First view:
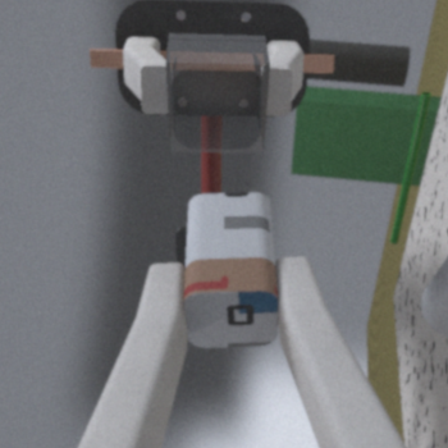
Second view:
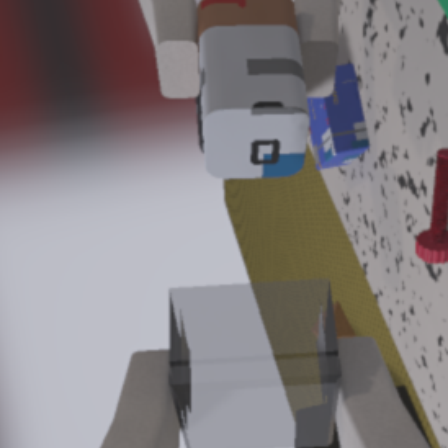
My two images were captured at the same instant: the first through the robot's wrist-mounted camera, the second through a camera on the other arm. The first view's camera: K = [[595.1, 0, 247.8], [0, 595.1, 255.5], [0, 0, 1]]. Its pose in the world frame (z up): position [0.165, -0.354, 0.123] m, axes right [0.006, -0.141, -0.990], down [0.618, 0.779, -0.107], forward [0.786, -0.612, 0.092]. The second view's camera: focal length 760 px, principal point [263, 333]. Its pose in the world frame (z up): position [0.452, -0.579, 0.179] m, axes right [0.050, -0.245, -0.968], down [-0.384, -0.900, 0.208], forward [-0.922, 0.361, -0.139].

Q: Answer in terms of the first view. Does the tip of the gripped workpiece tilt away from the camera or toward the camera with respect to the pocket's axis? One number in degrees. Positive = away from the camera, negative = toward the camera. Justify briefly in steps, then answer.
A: Tip at [230, 222]
30 mm back along its center line: [231, 298]
If it were straight, that would be at [233, 292]
The difference has a component of 5.8 px away from the camera
At about 2.52 px/mm, that's 5.8 / 2.52 = 2.3 mm
Its tail end leans asin(2.3 / 30) = 4° that way, so its tip points toward the camera
Final answer: -4

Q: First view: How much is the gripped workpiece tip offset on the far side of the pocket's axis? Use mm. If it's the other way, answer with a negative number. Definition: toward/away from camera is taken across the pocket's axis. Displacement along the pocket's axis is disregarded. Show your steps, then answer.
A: The first view: tip at [230, 222], pocket at [217, 110]
The second view: tip at [255, 145], pocket at [252, 325]
Let g be the gap along the axis, d the offset away from the first view's camera, and s the offset to the right in the first view
s ≈ 2.6 mm
In the first view it looks 33.7 mm out along the axis: 0.49 g + 0.87 d - 0.01 s = 33.7
In the second view it looks 42.5 mm out along the axis: 0.85 g + 0.53 d - 0.03 s = 42.5
Solving: g = 40.0 mm, d = 16.3 mm
Final answer: 16.3

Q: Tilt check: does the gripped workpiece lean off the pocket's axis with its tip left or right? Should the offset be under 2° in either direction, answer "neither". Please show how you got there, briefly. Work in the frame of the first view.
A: Tip at [230, 222]
30 mm back along its center line: [231, 298]
If it were straight, that would be at [233, 292]
The difference has a component of 2.2 px left
At about 3.66 px/mm, that's 2.2 / 3.66 = 0.6 mm
Its tail end leans asin(0.6 / 30) = 1° that way, so its tip points right
Final answer: neither

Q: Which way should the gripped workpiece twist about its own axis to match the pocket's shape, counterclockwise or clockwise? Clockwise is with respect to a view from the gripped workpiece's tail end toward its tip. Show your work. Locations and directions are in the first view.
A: Across its tip, its midline runs from [190, 223] to [269, 221]
Matched to the pocket, that would run from [190, 222] to [269, 223]
So it's rolled about 4° counterclockwise
Final answer: Clockwise
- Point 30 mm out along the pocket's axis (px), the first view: [219, 160]
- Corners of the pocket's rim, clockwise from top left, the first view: [170, 66], [265, 68], [259, 149], [173, 148]
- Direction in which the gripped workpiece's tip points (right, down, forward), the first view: [-0.03, -0.73, 0.68]
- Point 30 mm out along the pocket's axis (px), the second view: [245, 223]
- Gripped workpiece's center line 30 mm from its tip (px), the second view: [247, 53]
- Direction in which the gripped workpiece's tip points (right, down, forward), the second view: [0.08, 0.89, -0.45]
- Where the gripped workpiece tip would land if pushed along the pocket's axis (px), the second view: [266, 283]
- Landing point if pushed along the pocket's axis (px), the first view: [226, 151]

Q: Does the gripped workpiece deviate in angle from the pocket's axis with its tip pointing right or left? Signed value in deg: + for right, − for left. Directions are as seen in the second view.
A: 1
